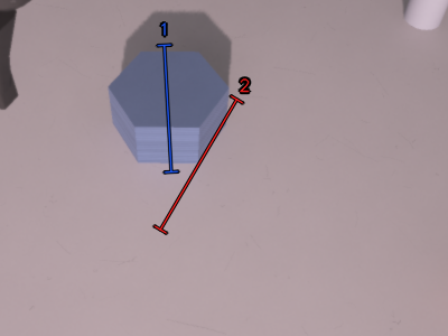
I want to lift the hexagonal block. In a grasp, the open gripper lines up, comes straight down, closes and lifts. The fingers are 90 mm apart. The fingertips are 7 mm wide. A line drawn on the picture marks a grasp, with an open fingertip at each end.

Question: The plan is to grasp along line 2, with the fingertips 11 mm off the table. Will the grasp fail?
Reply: Yes.
